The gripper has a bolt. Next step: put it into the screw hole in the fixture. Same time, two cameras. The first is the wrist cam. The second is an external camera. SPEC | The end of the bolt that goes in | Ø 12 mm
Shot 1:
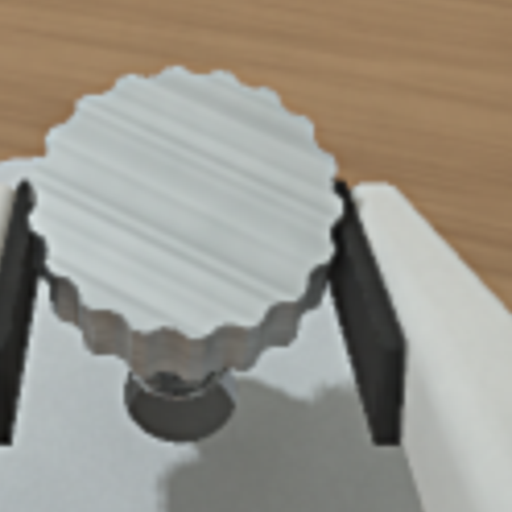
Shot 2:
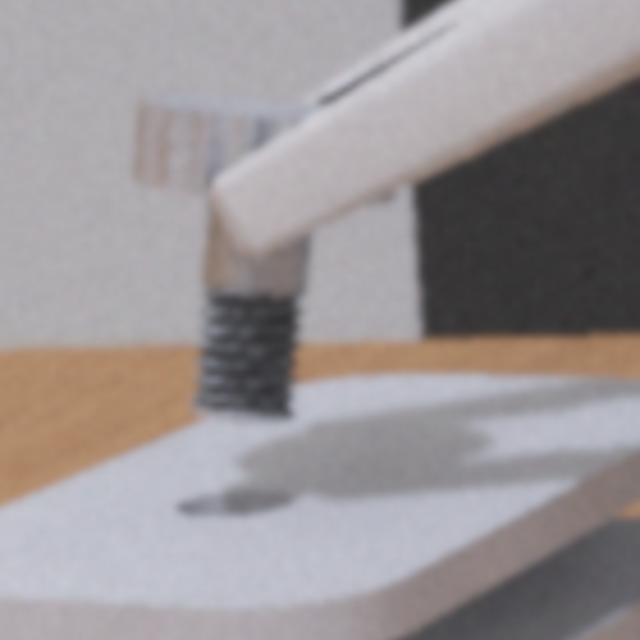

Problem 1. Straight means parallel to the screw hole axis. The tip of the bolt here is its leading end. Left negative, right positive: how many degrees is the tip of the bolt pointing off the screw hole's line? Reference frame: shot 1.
-2.6°
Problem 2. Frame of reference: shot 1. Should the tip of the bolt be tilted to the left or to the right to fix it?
The tip should be tilted to the right.
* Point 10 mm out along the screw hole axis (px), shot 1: (177, 341)
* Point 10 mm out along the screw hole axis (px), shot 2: (229, 415)
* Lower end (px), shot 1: (177, 352)
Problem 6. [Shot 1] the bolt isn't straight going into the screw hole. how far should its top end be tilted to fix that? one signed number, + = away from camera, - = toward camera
+9.5°
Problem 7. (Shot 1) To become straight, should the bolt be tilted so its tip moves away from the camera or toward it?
It should be tilted so its tip moves toward the camera.
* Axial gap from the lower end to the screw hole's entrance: 10 mm
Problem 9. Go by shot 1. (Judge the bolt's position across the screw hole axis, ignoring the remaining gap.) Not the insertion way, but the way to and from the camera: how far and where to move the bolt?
1 mm farther from the camera
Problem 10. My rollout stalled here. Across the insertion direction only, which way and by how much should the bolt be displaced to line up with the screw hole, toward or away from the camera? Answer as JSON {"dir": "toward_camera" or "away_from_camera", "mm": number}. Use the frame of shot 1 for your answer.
{"dir": "away_from_camera", "mm": 1}
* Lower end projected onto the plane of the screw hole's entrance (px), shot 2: (248, 502)
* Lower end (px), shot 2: (242, 415)
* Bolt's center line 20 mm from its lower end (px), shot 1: (181, 265)
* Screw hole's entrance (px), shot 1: (180, 391)
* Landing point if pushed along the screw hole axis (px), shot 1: (180, 402)
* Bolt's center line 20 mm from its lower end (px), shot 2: (258, 235)
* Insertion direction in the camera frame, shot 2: [0.10, 0.96, 0.25]
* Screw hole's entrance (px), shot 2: (235, 503)
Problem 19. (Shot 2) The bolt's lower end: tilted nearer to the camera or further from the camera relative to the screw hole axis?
Nearer
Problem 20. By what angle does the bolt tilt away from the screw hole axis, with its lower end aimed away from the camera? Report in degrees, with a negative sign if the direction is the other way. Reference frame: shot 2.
-2.6
